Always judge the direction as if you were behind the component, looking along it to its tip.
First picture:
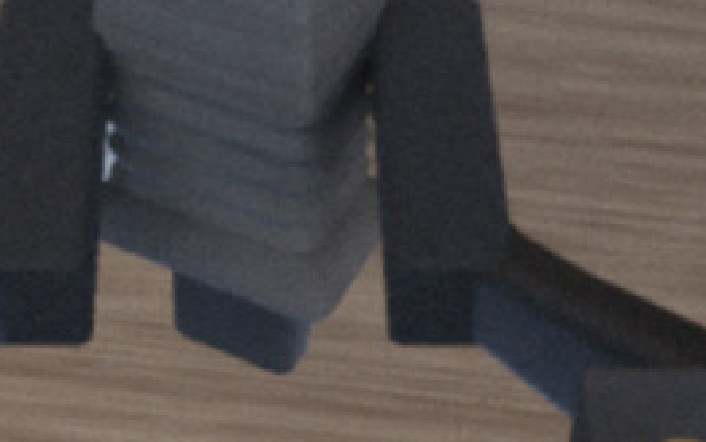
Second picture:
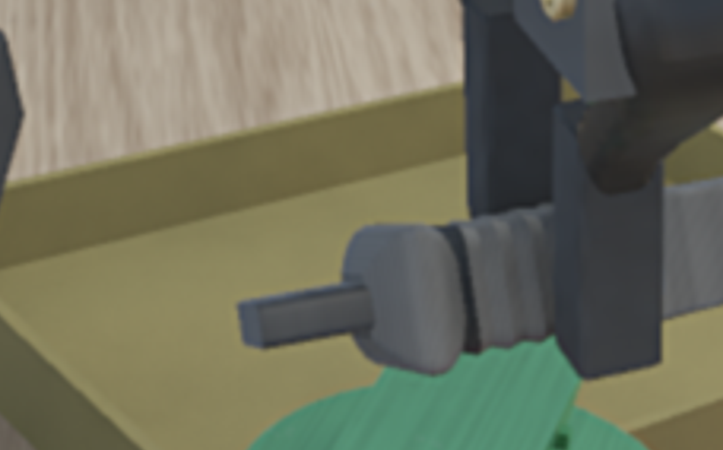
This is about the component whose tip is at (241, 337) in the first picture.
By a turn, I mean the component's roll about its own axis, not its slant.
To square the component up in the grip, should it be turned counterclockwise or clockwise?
counterclockwise
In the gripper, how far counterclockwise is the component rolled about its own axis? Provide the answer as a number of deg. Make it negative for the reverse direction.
-28
